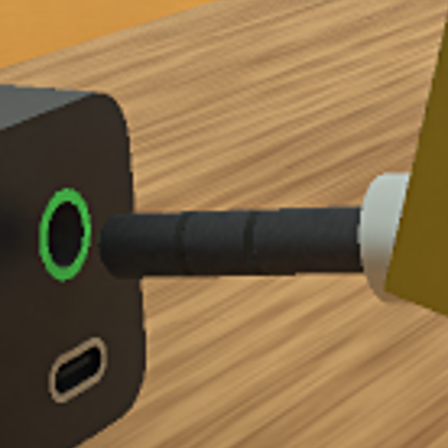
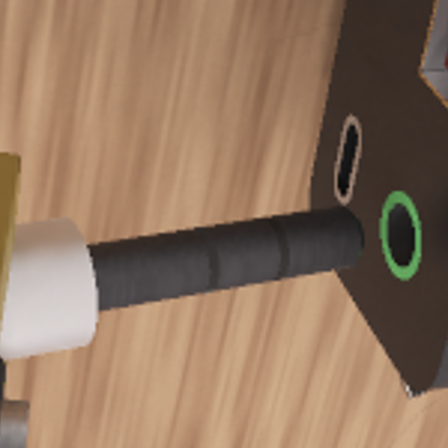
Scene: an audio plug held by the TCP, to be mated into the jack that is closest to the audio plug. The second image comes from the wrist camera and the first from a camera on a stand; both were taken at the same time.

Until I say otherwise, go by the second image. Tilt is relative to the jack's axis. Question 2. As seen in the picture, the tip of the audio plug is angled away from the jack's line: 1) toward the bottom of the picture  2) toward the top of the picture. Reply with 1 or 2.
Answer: 2

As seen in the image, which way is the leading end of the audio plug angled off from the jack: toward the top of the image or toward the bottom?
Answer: top

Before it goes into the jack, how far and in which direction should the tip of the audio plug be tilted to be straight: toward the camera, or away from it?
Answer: 5° toward the camera
